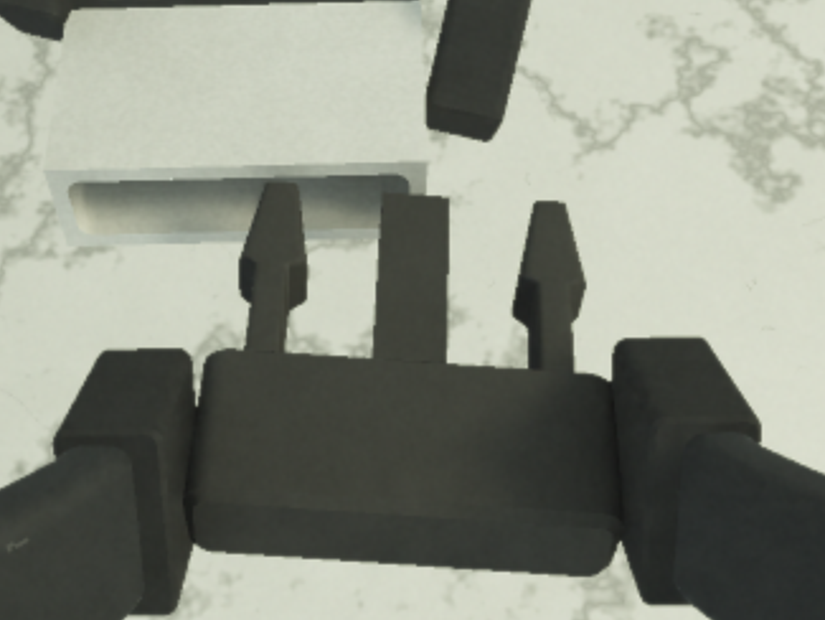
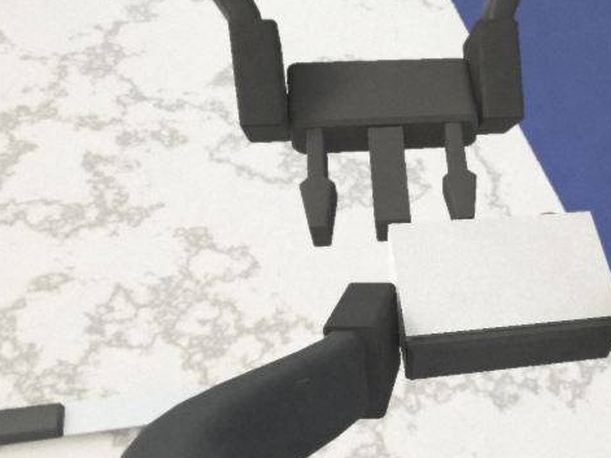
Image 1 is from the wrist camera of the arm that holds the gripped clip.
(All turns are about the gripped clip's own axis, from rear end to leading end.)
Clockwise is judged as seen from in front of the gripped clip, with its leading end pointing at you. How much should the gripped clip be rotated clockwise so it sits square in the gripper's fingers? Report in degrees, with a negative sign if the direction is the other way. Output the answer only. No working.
4

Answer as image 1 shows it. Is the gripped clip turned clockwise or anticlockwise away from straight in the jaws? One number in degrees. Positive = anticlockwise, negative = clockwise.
-4

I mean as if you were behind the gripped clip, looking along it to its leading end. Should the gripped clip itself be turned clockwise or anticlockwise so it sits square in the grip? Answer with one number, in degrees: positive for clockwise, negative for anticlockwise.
-4

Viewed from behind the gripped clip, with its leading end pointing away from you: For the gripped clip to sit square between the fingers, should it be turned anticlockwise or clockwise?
anticlockwise
